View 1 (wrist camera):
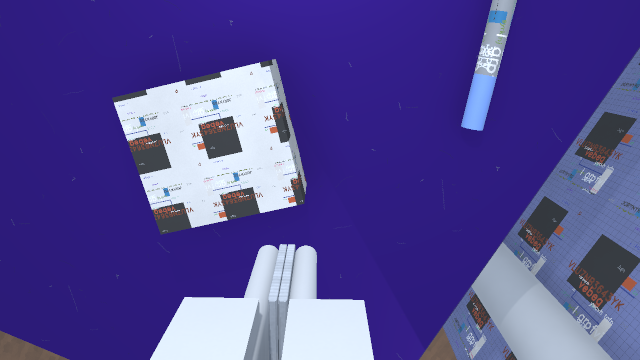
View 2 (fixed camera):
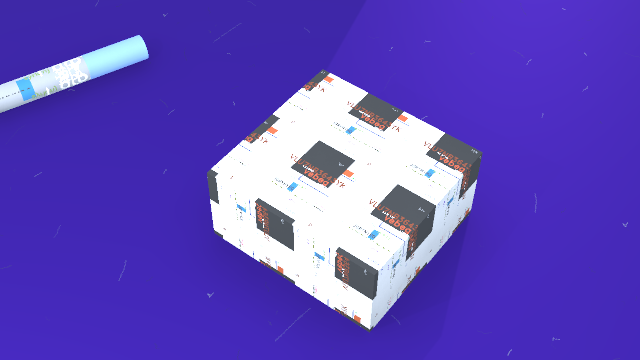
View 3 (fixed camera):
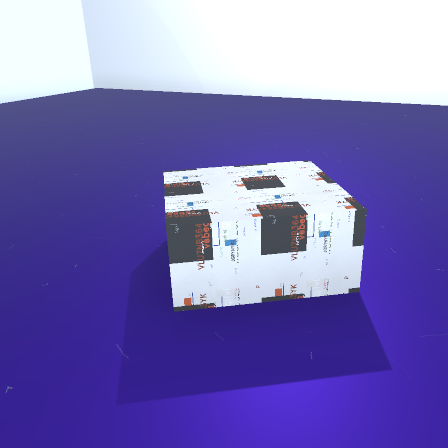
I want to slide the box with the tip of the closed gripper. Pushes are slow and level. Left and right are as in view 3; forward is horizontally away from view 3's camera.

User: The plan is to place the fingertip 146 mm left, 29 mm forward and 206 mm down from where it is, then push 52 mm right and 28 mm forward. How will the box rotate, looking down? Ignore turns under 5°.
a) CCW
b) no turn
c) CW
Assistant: c
